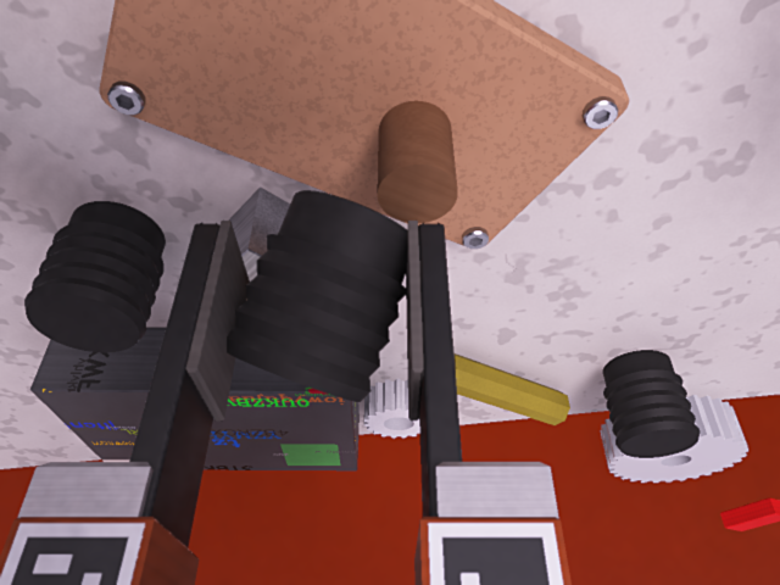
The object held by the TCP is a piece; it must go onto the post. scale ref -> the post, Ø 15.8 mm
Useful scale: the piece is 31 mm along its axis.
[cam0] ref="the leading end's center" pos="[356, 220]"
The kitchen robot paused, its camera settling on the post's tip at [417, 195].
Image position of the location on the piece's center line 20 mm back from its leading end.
[316, 318]
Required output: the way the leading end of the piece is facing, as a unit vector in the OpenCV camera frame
[0.36, -0.93, 0.13]
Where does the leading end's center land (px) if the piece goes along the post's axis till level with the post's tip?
[357, 193]
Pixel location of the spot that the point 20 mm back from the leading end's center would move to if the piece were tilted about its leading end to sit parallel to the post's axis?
[352, 306]
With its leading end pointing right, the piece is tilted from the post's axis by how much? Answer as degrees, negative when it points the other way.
21
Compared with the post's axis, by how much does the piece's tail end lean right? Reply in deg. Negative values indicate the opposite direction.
-21
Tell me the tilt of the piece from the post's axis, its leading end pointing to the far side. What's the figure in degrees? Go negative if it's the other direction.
-29
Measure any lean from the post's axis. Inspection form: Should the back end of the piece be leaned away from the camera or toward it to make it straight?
The back end should be leaned 29° toward the camera.
